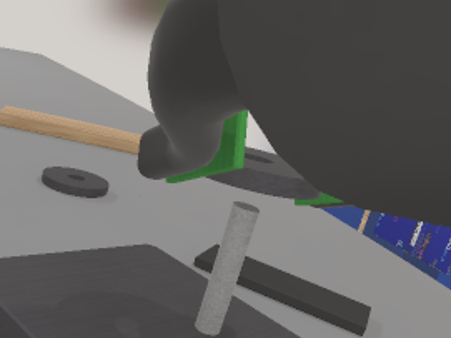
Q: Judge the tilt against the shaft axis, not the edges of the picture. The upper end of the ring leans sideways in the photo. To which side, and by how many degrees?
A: Left, 3.3°
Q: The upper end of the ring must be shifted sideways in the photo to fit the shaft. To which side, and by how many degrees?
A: Right, 3.3°
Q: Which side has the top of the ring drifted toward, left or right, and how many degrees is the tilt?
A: Left, 3.3°
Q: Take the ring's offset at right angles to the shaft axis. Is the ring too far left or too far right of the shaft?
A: left
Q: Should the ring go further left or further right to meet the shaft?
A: right
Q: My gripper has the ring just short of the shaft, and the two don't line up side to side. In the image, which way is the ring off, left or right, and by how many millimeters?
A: Left, 1 mm
